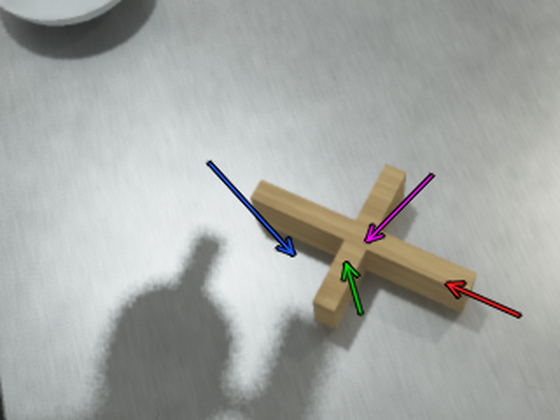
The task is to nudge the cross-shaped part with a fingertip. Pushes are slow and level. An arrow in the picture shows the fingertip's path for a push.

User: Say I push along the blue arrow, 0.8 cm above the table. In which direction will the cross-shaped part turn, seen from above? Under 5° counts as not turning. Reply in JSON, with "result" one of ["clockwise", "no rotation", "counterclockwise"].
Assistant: {"result": "counterclockwise"}
